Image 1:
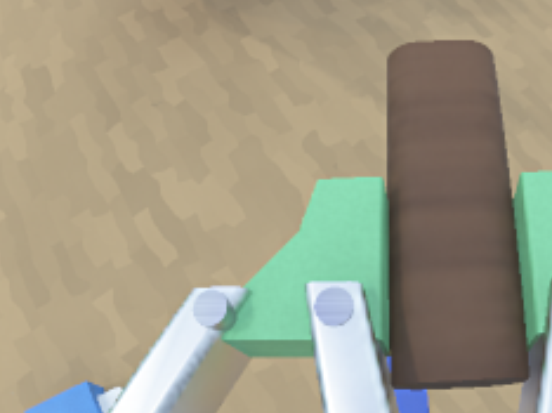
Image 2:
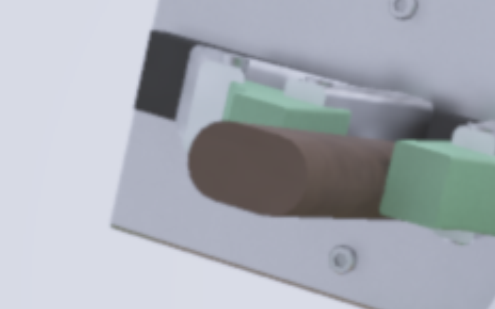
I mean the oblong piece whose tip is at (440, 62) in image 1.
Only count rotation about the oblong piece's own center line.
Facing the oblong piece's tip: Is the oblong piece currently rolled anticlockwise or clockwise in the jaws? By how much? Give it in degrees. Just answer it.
0 degrees
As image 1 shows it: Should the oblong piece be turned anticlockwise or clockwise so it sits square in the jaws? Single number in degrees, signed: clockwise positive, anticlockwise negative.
0
